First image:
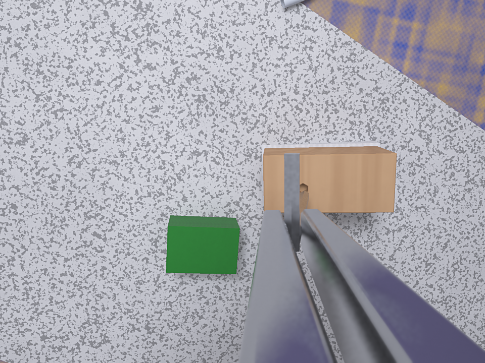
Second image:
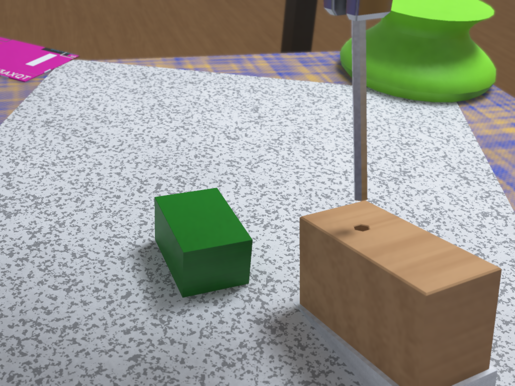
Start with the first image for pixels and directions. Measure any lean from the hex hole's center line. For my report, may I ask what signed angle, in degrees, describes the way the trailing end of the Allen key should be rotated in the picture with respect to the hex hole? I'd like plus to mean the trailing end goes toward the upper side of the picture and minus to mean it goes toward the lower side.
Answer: -2°
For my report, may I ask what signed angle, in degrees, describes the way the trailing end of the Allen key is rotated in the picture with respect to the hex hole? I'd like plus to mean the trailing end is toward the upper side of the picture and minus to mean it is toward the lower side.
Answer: +2°
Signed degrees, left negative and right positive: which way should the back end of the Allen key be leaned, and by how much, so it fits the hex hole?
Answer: +7°
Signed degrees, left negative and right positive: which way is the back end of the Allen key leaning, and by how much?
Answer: -7°
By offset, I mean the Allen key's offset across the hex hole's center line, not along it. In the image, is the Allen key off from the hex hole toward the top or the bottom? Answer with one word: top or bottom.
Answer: bottom
